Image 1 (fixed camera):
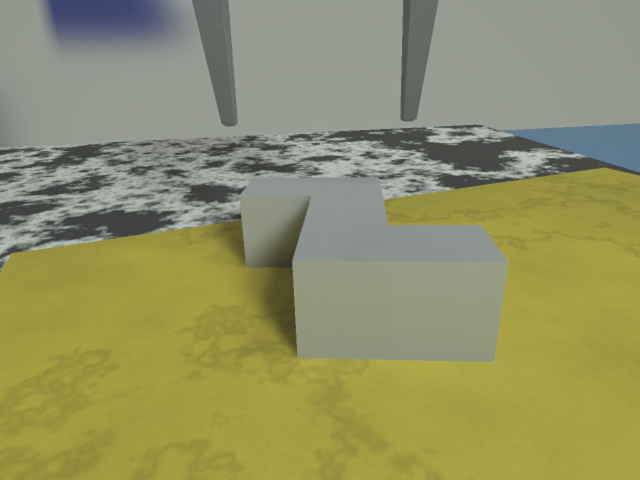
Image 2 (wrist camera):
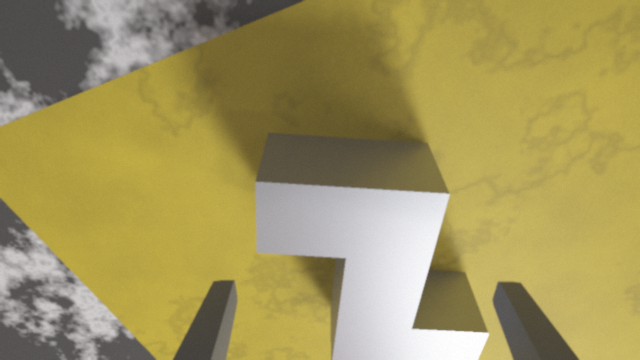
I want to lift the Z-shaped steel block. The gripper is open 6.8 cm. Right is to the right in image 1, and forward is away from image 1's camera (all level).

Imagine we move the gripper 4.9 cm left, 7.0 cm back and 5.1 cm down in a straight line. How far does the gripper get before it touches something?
About 5.2 cm
